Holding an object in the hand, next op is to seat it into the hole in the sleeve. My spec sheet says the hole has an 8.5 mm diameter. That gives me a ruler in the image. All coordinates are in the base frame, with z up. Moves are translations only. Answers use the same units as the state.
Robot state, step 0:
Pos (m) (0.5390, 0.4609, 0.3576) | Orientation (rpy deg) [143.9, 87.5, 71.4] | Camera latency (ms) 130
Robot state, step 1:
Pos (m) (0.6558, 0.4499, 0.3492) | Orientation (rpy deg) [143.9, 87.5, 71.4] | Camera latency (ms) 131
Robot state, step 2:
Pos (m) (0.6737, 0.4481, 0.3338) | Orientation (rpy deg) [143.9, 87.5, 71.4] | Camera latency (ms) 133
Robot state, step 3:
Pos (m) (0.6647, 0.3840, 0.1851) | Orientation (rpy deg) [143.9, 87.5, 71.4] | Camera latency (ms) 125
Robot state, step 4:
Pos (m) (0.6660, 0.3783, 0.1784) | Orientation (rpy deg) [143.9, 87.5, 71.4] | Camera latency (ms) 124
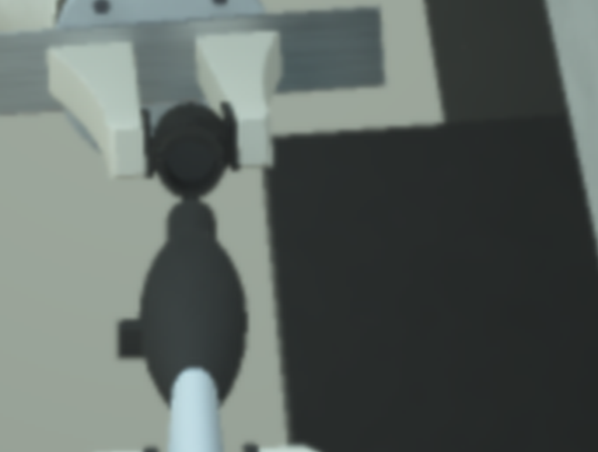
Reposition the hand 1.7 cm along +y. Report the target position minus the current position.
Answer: (0.0000, 0.0170, 0.0000)
